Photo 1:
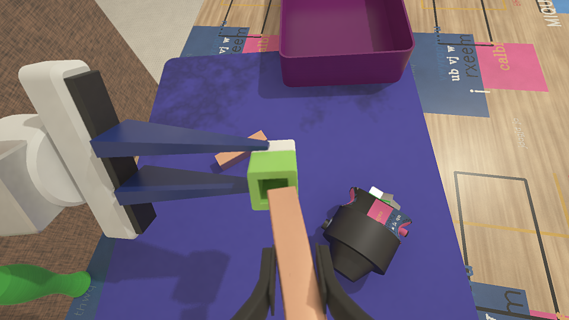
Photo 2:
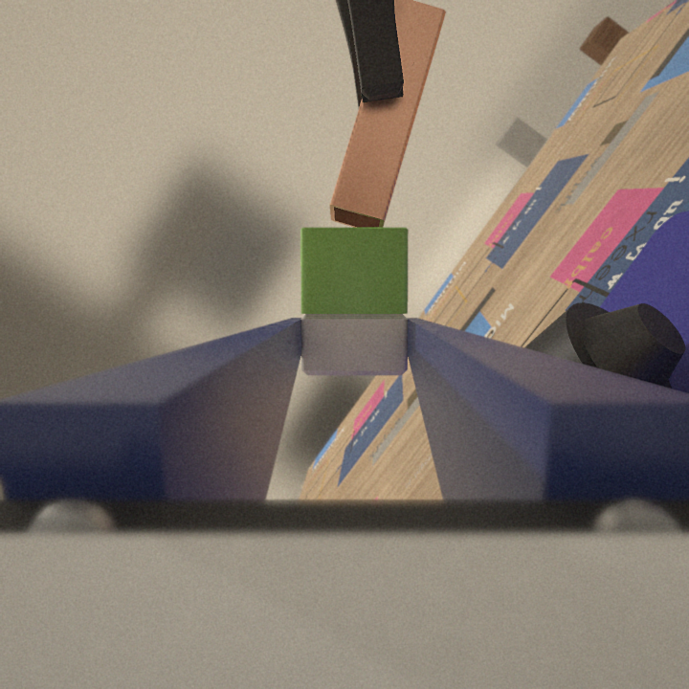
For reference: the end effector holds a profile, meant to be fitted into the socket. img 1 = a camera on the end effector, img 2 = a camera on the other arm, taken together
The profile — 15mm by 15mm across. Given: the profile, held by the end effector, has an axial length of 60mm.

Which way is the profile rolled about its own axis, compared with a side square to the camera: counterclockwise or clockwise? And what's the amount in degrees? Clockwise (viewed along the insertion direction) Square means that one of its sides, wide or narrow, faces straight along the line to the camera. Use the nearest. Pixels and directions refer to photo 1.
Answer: clockwise, 4°
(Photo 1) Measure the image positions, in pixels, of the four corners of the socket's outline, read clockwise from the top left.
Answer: (257, 180), (287, 178), (288, 202), (260, 203)
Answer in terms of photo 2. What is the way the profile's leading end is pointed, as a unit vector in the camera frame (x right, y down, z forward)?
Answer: [-0.28, 0.96, -0.07]
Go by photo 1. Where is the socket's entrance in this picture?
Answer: (273, 191)
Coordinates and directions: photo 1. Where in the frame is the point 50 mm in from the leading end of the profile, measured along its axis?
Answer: (301, 299)
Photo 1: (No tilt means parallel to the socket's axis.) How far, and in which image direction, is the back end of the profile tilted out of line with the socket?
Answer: 9° to the right
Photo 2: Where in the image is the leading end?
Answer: (356, 220)
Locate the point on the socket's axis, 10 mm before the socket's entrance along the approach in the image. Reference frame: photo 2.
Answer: (354, 195)
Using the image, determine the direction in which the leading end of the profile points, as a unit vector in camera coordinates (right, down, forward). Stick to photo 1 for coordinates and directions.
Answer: [-0.15, -0.71, 0.69]
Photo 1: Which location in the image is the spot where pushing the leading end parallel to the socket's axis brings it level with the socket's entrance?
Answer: (281, 191)
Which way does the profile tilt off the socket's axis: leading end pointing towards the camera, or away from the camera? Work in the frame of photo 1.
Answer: towards
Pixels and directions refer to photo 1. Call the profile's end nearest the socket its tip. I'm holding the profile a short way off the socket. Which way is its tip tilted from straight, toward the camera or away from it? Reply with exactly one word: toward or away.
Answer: toward
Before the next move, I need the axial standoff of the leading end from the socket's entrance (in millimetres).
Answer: 4.1 mm
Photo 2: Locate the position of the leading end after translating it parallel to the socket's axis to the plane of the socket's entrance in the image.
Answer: (356, 235)
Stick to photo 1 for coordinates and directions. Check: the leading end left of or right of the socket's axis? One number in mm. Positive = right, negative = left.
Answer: +4.4
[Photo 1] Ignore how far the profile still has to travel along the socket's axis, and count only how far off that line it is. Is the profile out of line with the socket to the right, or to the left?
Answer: right
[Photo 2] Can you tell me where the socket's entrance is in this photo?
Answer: (354, 233)
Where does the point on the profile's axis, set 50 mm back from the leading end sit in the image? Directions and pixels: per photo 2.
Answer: (406, 52)
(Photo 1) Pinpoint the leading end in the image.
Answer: (281, 196)
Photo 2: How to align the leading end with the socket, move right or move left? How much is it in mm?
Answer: left, 0.6 mm
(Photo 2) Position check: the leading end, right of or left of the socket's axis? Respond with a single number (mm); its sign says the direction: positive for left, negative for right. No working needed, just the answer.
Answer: -0.6
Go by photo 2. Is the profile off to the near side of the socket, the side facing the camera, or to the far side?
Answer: far
